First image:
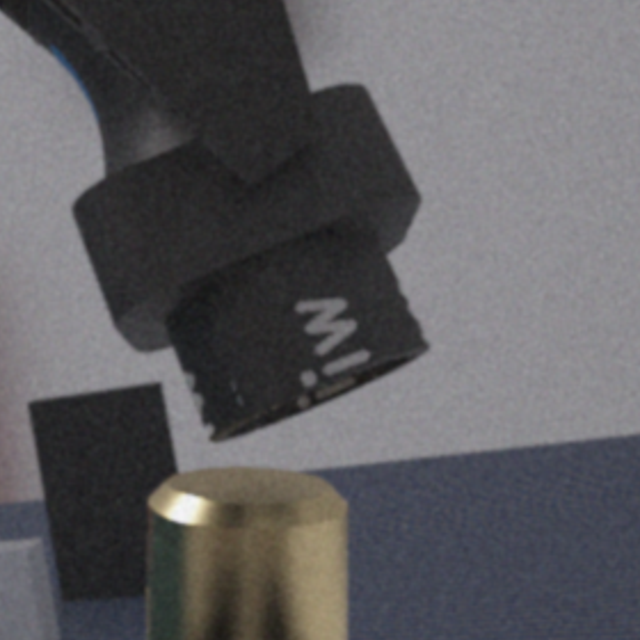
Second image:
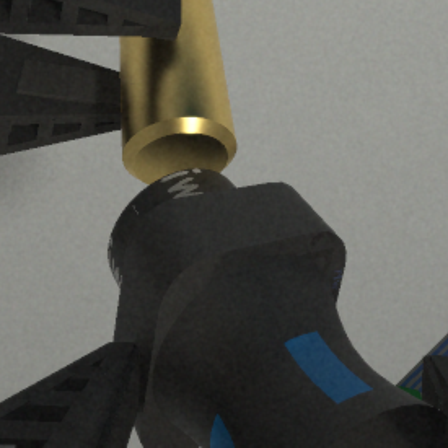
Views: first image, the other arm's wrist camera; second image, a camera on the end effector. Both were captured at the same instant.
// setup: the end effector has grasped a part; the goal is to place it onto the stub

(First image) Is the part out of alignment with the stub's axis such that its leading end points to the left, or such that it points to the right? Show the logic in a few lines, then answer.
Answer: Leading end at (321, 396)
30 mm back along its center line: (222, 169)
If it were straight, that would be at (322, 138)
The difference has a component of 100.8 px to the left
At about 8.25 px/mm, that's 100.8 / 8.25 = 12.2 mm
Its rear end leans asin(12.2 / 30) = 24° that way, so its leading end points to the right
=> right
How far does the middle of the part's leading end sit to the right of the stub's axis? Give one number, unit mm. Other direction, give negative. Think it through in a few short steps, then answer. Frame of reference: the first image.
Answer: Leading end at (321, 396), stub at (248, 483)
Gap along the axis ≈ 9.9 mm
Pushed straight on, it lands at (320, 484)
Its miss has a component of 72.5 px to the right
Scale that way ≈ 8.79 px/mm
Offset = 72.5 / 8.79 = 8.2 mm
=> +8.2
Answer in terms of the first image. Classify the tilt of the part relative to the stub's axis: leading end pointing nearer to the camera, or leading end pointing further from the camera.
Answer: nearer
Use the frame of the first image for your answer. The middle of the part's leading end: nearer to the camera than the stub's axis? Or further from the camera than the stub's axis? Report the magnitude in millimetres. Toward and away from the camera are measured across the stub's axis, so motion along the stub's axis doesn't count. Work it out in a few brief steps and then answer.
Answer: The first image: leading end at (321, 396), stub at (248, 483)
The second image: leading end at (177, 231), stub at (181, 162)
Let g be the gap along the axis, d the offset away from the first image's camera, and s the offset to the right in the first image
s ≈ 8.2 mm
In the first image it looks 9.7 mm out along the axis: 0.98 g + 0.22 d - 0.01 s = 9.7
In the second image it looks -2.0 mm across the axis (right is positive): 0.94 d - 0.34 s = -2.0
Solving: g = 9.8 mm, d = 0.8 mm
=> further, 0.8 mm
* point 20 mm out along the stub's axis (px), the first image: (250, 306)
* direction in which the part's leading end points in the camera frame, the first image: [0.37, 0.87, -0.33]
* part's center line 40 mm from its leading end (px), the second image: (283, 399)
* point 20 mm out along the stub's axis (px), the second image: (190, 259)
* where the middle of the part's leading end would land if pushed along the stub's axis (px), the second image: (173, 186)
